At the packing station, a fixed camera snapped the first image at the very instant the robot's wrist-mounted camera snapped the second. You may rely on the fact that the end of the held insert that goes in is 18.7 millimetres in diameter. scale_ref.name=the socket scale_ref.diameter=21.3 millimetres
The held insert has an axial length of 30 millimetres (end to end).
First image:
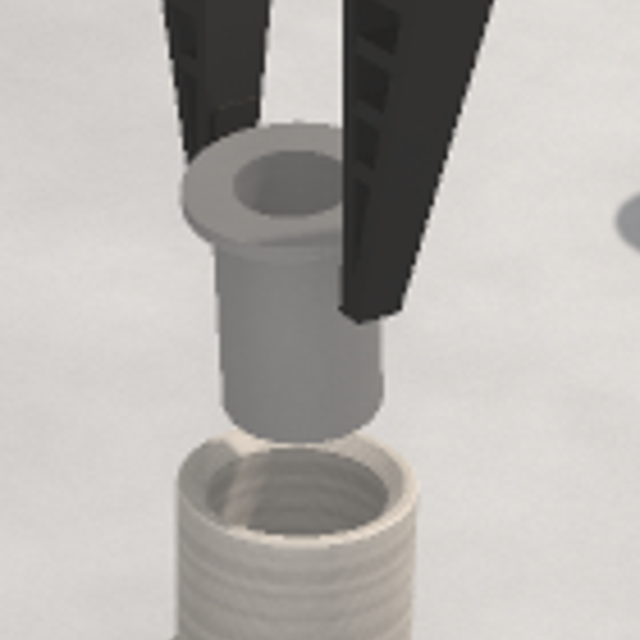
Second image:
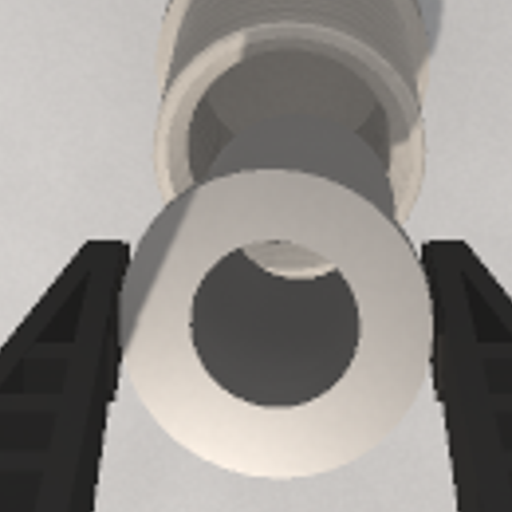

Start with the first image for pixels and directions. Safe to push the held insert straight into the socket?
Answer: Not yet. Tilt the held insert's tail end 3 degrees right and 6 degrees to the far side, pivoting on its leading end. Move the held insert 1.6 mm to the near side. Then push it straight in.
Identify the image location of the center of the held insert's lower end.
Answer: (302, 396)
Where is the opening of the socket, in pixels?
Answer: (297, 480)
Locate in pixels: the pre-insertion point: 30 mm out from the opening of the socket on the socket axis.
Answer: (303, 253)
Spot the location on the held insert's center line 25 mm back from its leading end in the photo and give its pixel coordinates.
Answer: (294, 217)
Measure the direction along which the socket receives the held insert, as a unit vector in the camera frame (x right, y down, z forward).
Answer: [-0.01, 0.87, 0.49]
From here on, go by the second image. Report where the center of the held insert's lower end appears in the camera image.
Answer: (298, 209)
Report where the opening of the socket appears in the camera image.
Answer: (289, 155)
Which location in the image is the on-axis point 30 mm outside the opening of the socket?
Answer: (283, 291)
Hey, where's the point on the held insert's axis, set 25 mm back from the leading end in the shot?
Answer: (279, 303)
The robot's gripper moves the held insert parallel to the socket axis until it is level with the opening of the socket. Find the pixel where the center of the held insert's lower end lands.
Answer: (299, 166)
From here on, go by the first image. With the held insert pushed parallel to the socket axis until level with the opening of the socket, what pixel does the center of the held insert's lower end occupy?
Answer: (300, 473)
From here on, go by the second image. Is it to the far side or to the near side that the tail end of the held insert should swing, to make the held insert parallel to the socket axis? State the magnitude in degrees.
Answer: far side, 6 degrees
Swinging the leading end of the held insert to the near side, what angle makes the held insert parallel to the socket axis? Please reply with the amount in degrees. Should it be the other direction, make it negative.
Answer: +6
